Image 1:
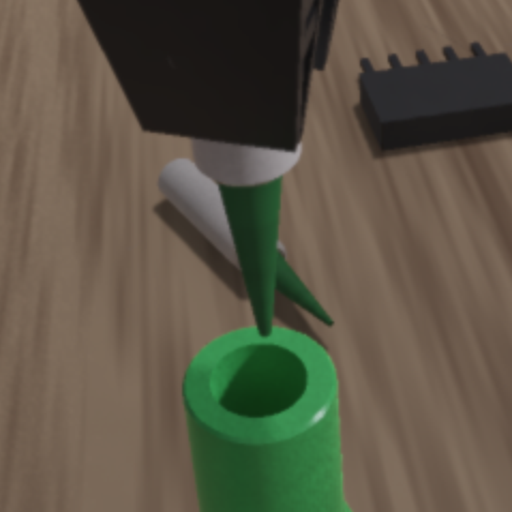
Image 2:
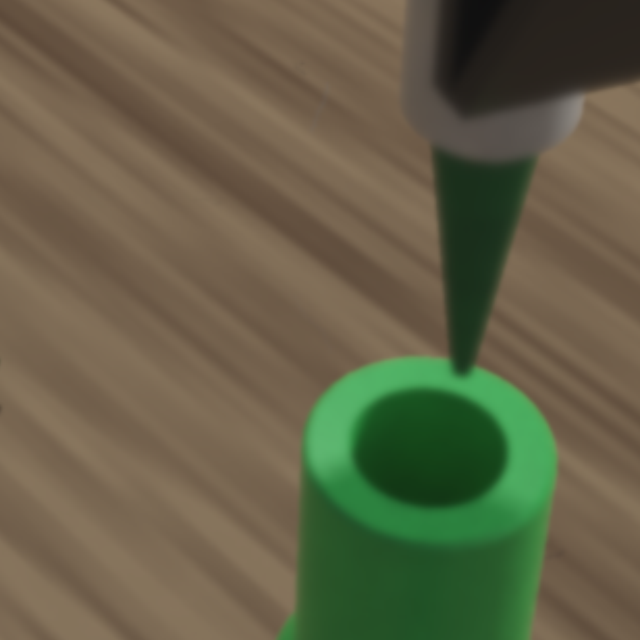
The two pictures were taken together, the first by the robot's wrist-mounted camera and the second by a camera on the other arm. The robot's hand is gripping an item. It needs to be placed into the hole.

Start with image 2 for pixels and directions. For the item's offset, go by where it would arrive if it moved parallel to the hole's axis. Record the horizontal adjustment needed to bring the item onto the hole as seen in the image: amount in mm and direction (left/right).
1.7 mm left
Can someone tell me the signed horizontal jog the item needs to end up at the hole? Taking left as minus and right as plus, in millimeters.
-1.7 mm
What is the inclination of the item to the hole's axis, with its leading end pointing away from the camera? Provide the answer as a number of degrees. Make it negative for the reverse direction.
0
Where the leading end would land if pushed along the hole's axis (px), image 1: [270, 385]
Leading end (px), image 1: [265, 332]
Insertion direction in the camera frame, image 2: [0.06, 0.73, 0.68]
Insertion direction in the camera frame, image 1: [0.08, 0.88, 0.47]
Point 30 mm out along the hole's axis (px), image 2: [461, 118]
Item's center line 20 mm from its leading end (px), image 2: [485, 146]
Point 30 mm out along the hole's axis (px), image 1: [236, 159]
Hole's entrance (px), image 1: [258, 379]
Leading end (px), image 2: [461, 370]
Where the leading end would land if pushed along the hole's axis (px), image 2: [453, 448]
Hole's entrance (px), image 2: [428, 446]
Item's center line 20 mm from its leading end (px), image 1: [250, 182]
